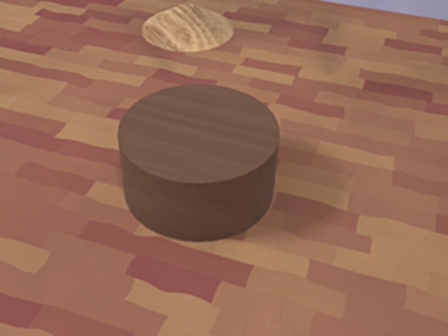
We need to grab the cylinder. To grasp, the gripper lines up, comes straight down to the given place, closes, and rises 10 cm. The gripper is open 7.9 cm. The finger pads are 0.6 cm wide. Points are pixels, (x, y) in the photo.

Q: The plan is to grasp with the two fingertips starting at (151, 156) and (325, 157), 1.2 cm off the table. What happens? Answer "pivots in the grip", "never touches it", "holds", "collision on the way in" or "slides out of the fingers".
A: collision on the way in
